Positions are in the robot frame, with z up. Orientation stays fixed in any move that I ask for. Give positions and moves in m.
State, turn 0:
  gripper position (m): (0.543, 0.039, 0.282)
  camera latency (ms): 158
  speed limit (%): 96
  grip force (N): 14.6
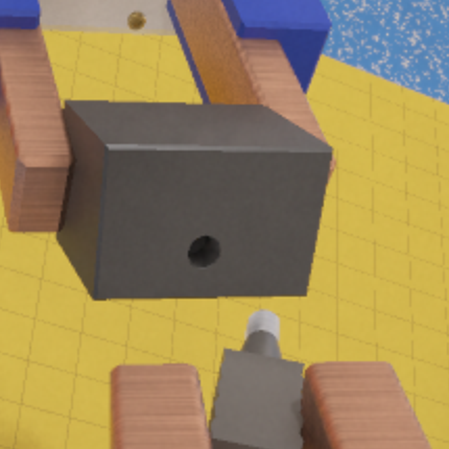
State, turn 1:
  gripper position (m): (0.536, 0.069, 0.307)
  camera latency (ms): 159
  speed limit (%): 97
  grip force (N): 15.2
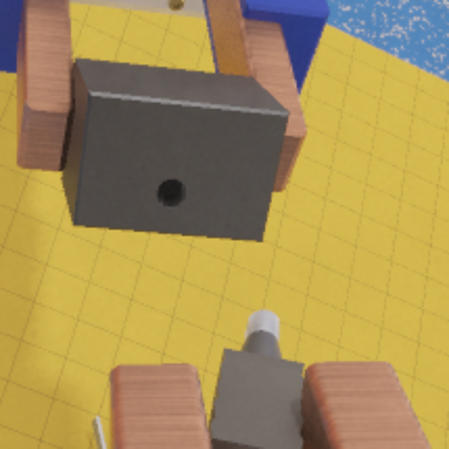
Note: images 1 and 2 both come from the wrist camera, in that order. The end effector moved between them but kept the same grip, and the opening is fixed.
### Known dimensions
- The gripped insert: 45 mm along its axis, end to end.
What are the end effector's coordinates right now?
(0.536, 0.069, 0.307)
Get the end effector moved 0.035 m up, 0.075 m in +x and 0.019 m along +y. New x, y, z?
(0.611, 0.088, 0.342)
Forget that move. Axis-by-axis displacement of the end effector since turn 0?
(-0.007, 0.030, 0.025)
